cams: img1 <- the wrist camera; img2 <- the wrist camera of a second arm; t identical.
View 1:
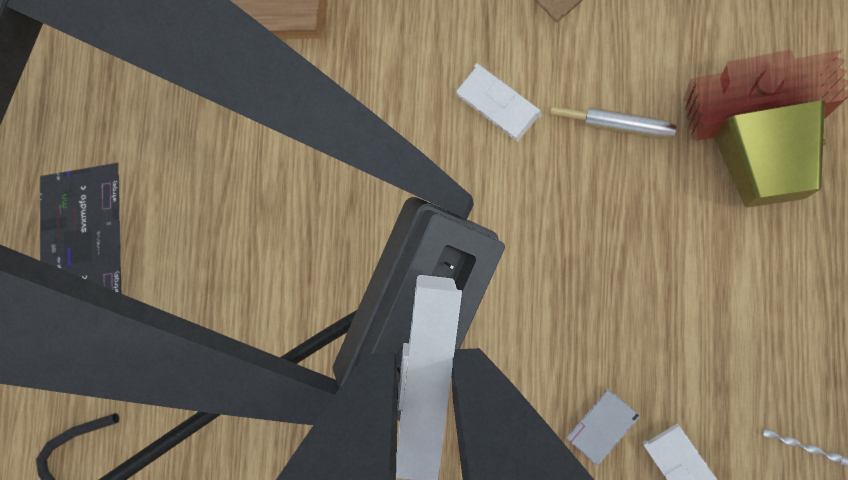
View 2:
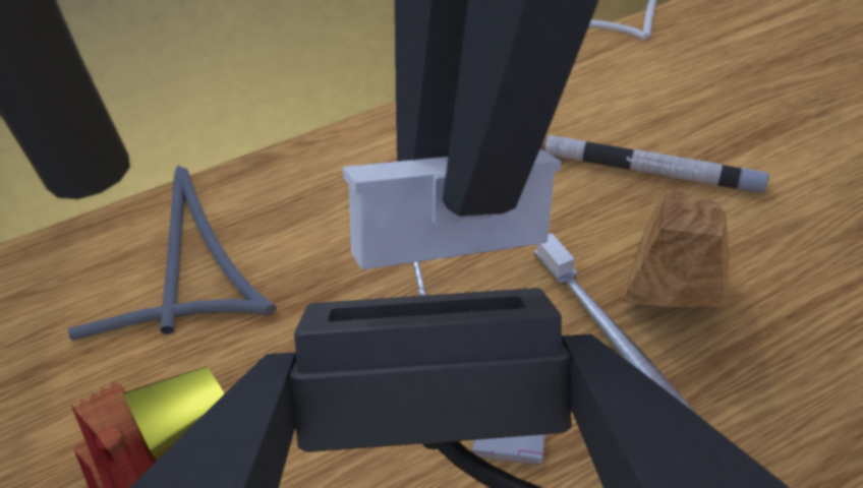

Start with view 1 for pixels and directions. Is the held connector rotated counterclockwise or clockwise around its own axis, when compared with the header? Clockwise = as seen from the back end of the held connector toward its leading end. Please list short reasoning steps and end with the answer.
Across its leading end, its midline runs from (407, 357) to (444, 361)
Matched to the header, that would run from (408, 352) to (442, 367)
So it's rolled about 18° counterclockwise
Answer: Counterclockwise
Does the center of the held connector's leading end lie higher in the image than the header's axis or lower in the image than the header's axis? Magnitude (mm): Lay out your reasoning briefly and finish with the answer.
Leading end at (425, 359), header at (429, 323)
Gap along the axis ≈ 12.7 mm
Pushed straight in, it lands at (412, 342)
Its miss has a component of 16.8 px down in the image
Scale that way ≈ 3.89 px/mm
Offset = 16.8 / 3.89 = 4.3 mm
Answer: Lower, 4.3 mm
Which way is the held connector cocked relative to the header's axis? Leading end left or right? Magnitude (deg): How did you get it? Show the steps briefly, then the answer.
Leading end at (425, 359)
10 mm back along its center line: (426, 374)
If it were straight, that would be at (437, 375)
The difference has a component of 10.8 px left
At about 4.53 px/mm, that's 10.8 / 4.53 = 2.4 mm
Its back end leans asin(2.4 / 10) = 14° that way, so its leading end points right
Answer: Right, 14 degrees
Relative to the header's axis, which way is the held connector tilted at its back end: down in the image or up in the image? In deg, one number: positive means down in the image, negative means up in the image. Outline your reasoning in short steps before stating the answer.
Leading end at (425, 359)
10 mm back along its center line: (426, 374)
If it were straight, that would be at (437, 375)
The difference has a component of 1.7 px up in the image
At about 4.43 px/mm, that's 1.7 / 4.43 = 0.4 mm
Its back end leans asin(0.4 / 10) = 2° that way, so its leading end points down in the image
Answer: -2
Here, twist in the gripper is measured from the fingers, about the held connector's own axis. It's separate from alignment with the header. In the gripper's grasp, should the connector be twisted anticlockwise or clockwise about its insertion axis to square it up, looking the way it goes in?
Anticlockwise
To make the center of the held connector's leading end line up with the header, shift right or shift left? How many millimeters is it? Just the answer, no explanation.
Right, 4.2 mm
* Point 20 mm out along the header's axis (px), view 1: (453, 350)
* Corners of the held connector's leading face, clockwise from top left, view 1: (417, 274), (454, 278), (434, 442), (397, 438)
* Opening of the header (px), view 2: (426, 308)
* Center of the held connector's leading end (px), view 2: (451, 247)
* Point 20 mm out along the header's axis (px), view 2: (420, 211)
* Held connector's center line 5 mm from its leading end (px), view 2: (452, 224)
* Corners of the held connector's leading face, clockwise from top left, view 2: (350, 252), (529, 227), (549, 243), (361, 270)
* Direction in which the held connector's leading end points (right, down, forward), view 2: [-0.02, 0.91, 0.42]
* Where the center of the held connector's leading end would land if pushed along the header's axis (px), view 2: (454, 309)
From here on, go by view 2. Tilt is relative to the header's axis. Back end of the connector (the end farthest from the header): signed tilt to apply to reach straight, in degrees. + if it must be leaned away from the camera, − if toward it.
13°
